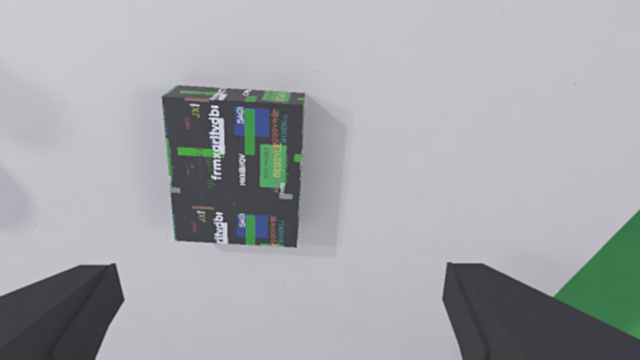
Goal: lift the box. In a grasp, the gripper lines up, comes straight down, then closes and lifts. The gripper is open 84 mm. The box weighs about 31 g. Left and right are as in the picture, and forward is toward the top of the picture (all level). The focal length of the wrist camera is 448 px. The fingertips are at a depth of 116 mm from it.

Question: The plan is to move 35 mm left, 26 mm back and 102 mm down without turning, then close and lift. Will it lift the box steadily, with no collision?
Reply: No.
